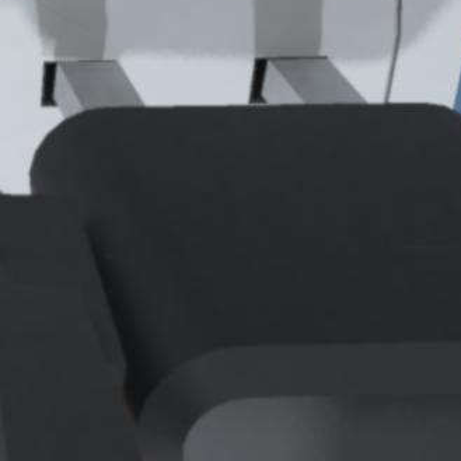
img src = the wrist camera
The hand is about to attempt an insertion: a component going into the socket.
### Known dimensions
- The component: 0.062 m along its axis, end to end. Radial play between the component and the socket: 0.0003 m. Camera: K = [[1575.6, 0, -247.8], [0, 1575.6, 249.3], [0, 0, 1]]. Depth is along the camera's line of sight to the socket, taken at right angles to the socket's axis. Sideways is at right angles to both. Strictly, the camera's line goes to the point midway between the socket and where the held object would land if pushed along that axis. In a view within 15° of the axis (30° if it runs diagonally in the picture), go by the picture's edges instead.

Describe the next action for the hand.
Tilt the component's tail end 3.7 deg left and 2.4 deg towards the camera, pivoting on its tip. Turn it 2.3 deg counterclockwise, as seen from its tail end. Move the component 0.9 mm left and 1.5 mm away from the camera. Then guide it straight in.
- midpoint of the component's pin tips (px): (189, 76)
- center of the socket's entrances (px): (182, 82)
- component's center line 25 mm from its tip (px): (268, 189)
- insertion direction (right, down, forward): [0.03, -0.50, 0.86]
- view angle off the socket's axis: 27.3 deg
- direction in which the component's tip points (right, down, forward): [-0.05, -0.50, 0.86]
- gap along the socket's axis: 2.5 mm
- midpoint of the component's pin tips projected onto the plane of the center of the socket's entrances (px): (184, 66)
